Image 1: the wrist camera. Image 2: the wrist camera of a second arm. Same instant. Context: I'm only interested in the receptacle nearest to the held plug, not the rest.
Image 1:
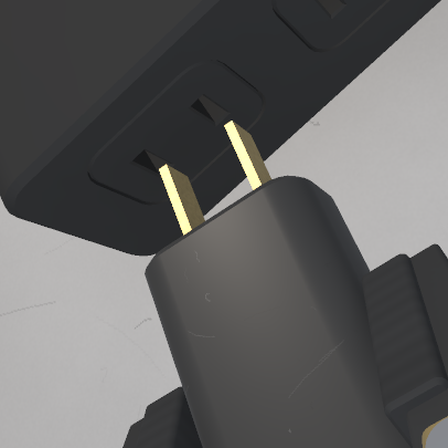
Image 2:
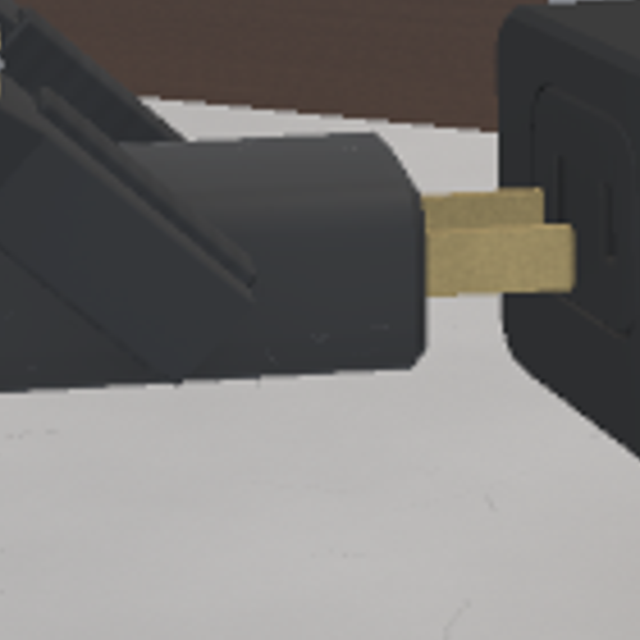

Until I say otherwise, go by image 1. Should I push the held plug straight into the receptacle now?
No. Tilt the held plug's back end 9° to the right and 3° nearer to the camera, pivoting on its tip. Roll it 2° anticlockwise, as seen from its back end. Move the held plug 2.0 mm to the left and 1.8 mm nearer to the camera. Then guide it straight in.

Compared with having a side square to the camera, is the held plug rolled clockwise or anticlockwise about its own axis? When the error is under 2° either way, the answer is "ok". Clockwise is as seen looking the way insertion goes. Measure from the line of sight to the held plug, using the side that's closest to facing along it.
anticlockwise
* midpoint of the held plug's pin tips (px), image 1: (204, 150)
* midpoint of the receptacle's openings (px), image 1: (181, 137)
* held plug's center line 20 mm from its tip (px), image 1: (249, 257)
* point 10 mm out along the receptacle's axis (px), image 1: (209, 181)
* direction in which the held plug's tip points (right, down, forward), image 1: [-0.39, -0.76, 0.51]
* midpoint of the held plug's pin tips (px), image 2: (557, 237)
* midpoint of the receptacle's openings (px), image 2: (582, 208)
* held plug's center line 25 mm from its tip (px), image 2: (310, 251)
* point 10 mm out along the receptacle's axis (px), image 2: (489, 217)
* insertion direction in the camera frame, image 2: [0.97, -0.06, 0.25]
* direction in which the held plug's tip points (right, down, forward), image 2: [0.99, -0.04, 0.09]
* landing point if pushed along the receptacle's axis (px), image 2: (587, 234)
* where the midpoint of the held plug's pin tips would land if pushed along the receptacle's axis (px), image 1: (195, 136)
